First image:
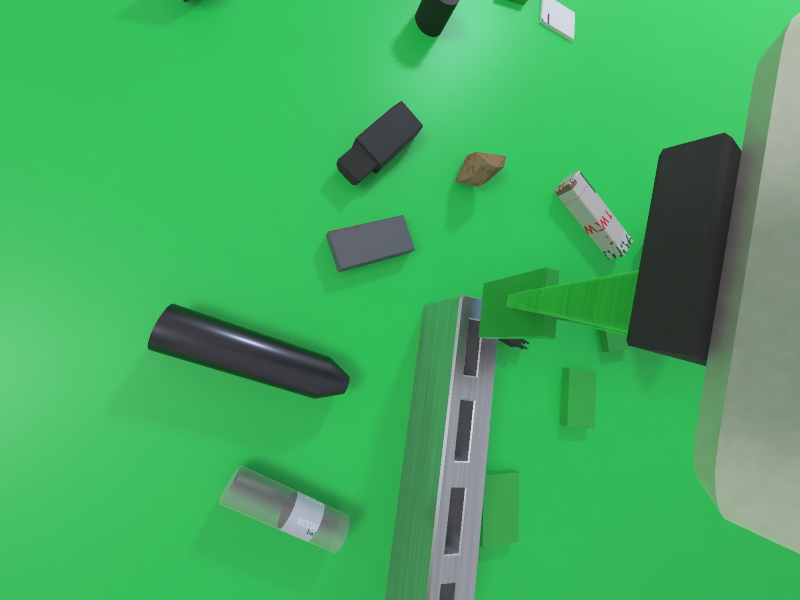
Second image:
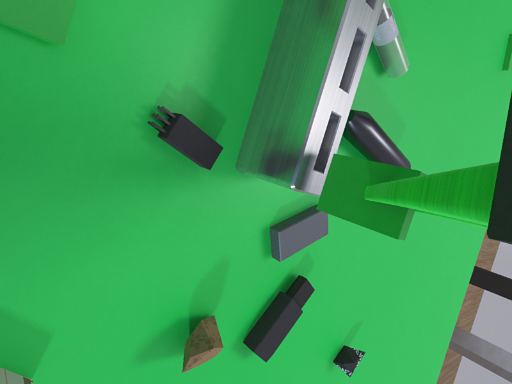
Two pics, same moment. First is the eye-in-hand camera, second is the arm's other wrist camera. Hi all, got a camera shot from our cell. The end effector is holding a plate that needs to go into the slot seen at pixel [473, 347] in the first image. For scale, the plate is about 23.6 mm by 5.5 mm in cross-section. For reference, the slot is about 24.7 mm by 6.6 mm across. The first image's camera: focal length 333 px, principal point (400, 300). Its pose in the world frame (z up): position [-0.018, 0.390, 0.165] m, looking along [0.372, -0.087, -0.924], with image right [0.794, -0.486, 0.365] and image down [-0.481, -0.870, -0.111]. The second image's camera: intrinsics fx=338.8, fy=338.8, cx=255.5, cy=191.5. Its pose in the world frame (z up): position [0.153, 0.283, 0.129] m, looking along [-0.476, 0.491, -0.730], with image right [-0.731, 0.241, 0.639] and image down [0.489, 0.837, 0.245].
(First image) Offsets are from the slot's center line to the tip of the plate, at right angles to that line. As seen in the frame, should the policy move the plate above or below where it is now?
Below

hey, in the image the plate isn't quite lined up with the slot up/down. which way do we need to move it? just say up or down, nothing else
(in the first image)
down

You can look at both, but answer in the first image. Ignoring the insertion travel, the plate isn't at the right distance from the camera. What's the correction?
Bring it closer to the camera.

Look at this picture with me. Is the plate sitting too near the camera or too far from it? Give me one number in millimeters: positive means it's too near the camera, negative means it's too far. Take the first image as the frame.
-3.4 mm

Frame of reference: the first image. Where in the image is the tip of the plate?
(486, 311)

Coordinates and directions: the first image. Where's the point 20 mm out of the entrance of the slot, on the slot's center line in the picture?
(502, 348)

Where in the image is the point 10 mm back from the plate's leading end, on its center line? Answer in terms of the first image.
(501, 309)

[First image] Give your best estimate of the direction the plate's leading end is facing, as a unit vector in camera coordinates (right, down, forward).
[-0.38, 0.11, 0.92]

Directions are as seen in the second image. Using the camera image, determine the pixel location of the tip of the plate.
(328, 182)

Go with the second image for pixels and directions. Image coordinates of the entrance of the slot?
(327, 142)

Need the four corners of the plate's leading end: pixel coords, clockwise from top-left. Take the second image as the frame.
(333, 153), (341, 156), (323, 210), (315, 209)

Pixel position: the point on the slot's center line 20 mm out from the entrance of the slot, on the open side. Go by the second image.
(369, 150)

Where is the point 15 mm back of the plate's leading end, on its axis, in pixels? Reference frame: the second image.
(359, 191)

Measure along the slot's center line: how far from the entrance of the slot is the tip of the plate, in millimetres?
6.6 mm

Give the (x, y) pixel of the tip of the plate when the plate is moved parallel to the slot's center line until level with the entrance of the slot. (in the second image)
(316, 179)

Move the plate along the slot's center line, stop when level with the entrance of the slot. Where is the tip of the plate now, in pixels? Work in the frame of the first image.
(477, 312)
